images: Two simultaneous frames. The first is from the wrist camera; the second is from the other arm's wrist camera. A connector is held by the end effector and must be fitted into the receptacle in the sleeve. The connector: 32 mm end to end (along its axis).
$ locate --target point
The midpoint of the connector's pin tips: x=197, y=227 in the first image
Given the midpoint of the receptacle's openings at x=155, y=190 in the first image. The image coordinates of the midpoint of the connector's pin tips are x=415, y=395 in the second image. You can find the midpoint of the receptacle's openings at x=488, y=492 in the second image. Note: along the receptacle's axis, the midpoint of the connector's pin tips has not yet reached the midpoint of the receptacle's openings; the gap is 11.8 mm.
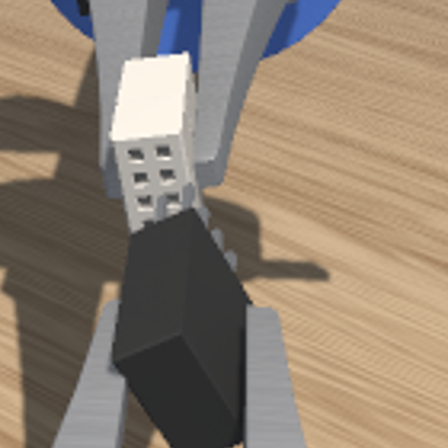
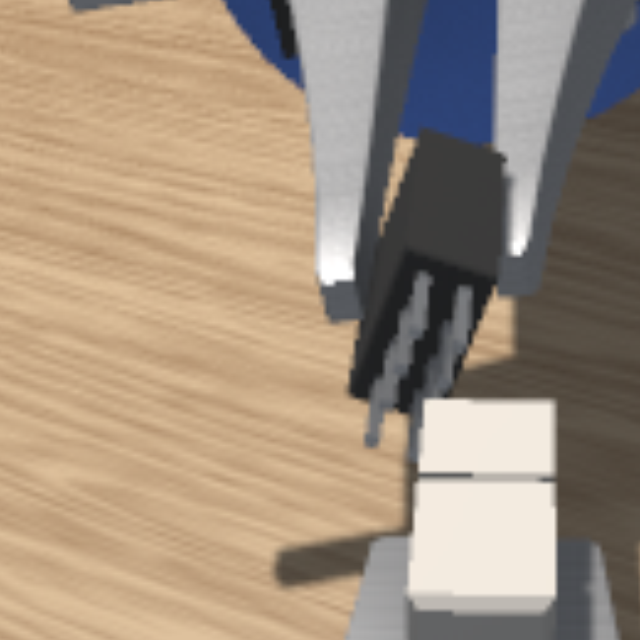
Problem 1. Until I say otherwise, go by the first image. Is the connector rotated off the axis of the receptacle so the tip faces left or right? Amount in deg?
0°
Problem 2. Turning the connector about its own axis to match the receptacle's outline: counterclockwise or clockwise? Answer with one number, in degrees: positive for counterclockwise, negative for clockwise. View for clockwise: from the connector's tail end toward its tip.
-19
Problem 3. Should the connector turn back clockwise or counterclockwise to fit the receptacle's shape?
clockwise
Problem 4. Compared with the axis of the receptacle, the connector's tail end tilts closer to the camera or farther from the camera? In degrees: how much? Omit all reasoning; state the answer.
0°
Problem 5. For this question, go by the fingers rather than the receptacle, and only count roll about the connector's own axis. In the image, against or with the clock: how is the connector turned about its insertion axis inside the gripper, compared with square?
against the clock
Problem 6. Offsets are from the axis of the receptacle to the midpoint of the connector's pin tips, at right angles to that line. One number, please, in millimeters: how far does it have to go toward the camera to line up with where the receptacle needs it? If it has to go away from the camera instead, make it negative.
-2.4 mm
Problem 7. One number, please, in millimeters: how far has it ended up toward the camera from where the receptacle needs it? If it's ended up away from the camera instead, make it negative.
+2.4 mm
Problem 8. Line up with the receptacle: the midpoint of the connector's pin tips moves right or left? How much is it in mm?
5.5 mm left
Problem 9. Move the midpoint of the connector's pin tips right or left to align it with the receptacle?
left
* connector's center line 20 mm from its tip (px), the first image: x=188, y=327
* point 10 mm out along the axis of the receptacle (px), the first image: x=150, y=231
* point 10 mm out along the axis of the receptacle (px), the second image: x=491, y=419
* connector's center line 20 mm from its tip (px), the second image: x=429, y=273
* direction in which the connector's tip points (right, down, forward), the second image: [-0.02, 0.46, -0.89]
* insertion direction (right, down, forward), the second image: [-0.01, 0.46, -0.89]
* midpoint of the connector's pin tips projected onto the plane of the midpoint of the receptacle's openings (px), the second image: x=406, y=479
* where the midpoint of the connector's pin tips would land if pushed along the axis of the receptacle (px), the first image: x=200, y=178
